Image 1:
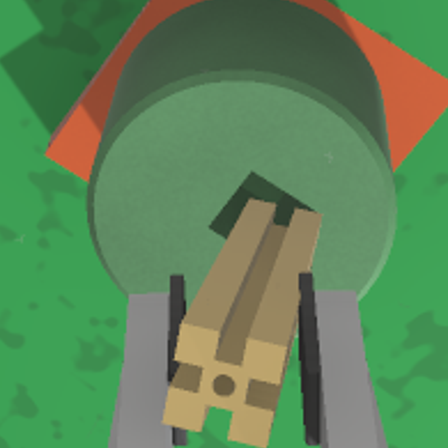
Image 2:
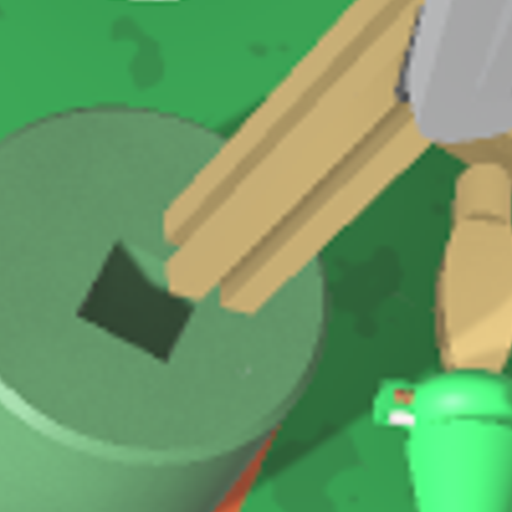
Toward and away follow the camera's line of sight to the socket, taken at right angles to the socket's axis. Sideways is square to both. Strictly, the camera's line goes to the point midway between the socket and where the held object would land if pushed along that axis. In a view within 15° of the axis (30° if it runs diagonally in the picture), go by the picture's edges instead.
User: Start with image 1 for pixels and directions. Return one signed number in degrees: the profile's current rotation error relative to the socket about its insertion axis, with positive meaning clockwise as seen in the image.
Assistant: -25
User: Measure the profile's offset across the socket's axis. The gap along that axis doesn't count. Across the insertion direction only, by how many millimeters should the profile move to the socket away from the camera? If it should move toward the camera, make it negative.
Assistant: +4 mm
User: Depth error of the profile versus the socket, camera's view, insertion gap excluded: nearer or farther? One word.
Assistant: nearer
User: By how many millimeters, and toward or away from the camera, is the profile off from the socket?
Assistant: 4 mm toward the camera.
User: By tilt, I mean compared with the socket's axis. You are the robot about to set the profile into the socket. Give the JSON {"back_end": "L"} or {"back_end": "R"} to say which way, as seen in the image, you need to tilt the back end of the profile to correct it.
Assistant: {"back_end": "R"}
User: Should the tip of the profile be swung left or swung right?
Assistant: It should be swung left.
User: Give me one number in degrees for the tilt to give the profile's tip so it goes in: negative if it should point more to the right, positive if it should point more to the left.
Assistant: +4°
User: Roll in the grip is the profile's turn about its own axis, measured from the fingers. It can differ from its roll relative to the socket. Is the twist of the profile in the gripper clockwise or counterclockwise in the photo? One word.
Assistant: clockwise
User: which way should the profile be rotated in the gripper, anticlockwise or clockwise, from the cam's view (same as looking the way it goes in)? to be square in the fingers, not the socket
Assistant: anticlockwise
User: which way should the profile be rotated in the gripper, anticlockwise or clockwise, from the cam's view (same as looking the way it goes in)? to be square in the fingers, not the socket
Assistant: anticlockwise
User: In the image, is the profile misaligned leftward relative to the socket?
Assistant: No
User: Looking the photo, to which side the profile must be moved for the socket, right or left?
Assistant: Left
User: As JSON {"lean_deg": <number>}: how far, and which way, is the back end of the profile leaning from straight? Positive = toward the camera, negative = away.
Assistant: {"lean_deg": 16}
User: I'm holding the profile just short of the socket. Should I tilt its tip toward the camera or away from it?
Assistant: Toward the camera.
